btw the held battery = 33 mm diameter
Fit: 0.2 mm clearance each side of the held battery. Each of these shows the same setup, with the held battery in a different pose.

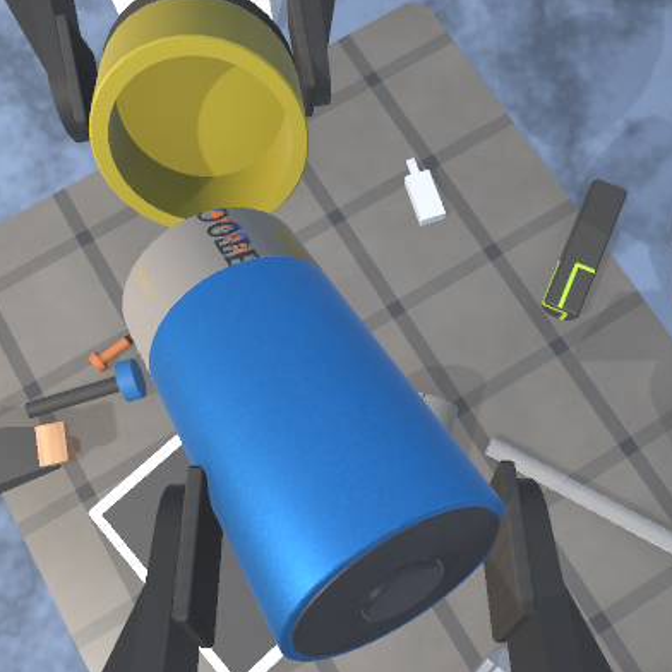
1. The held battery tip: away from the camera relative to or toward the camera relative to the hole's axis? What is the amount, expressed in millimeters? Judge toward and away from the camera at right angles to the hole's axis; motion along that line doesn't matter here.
away, 11.6 mm

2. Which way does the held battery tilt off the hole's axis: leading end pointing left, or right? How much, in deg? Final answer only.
left, 21°

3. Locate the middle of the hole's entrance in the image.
(202, 146)

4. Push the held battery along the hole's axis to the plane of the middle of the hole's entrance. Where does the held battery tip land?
(215, 200)

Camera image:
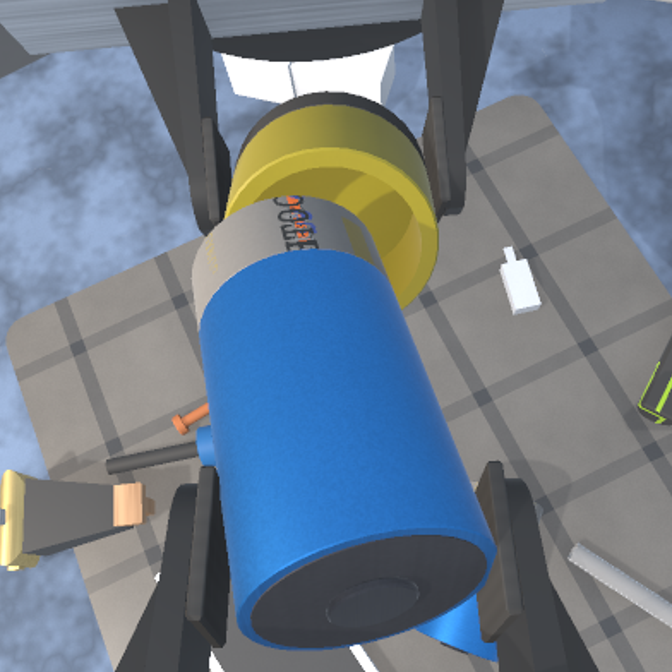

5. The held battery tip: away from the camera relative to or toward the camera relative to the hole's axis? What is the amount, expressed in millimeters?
away, 0.9 mm

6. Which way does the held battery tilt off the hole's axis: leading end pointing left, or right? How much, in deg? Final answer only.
left, 13°

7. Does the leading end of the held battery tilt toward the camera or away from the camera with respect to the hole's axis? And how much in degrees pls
toward, 5°

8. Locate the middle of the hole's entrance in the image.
(330, 251)

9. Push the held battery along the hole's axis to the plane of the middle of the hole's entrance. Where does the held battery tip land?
(287, 253)

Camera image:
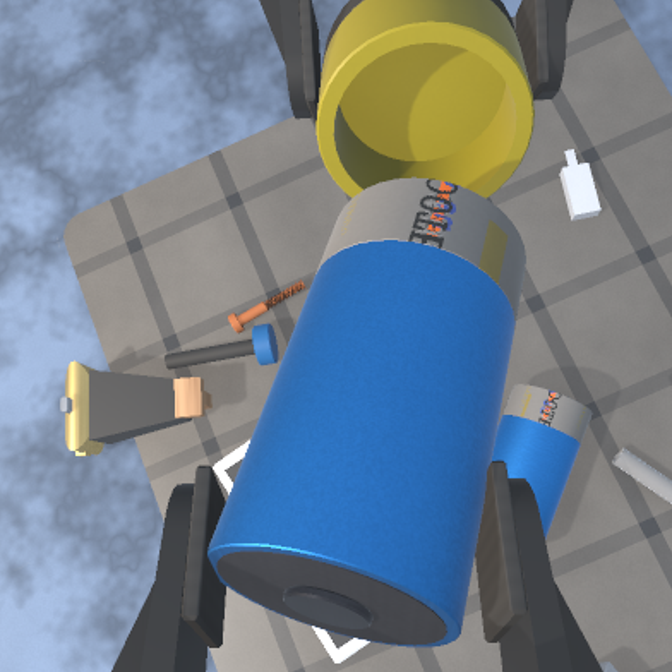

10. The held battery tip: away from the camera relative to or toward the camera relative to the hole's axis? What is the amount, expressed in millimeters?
away, 7.7 mm

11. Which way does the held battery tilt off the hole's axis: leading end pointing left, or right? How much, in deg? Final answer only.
right, 14°

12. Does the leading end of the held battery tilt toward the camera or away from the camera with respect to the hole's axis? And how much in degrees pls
toward, 4°

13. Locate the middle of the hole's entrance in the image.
(424, 133)

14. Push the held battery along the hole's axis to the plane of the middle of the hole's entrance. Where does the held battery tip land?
(422, 169)

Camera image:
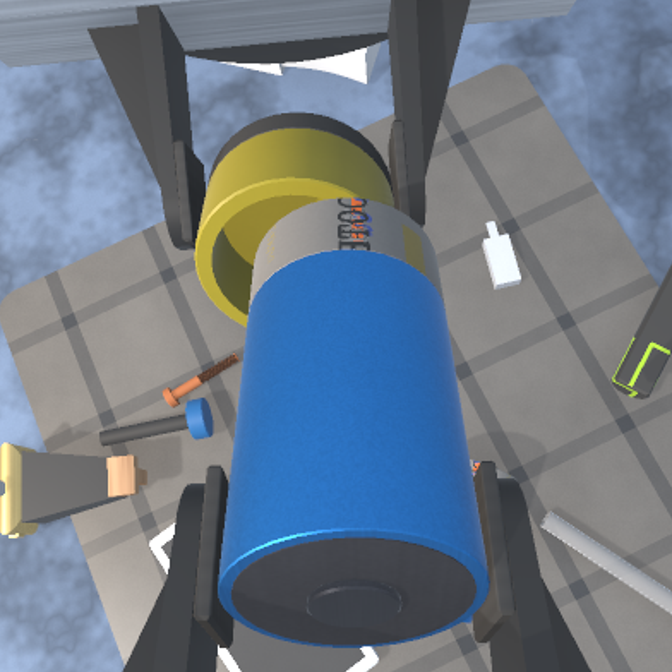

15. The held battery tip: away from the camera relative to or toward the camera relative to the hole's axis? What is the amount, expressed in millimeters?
toward, 6.3 mm

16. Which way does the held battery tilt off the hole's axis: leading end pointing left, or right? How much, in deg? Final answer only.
0°

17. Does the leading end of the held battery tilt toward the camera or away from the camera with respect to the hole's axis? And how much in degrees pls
0°

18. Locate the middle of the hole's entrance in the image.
(298, 268)

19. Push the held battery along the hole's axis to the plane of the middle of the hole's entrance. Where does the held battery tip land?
(344, 243)
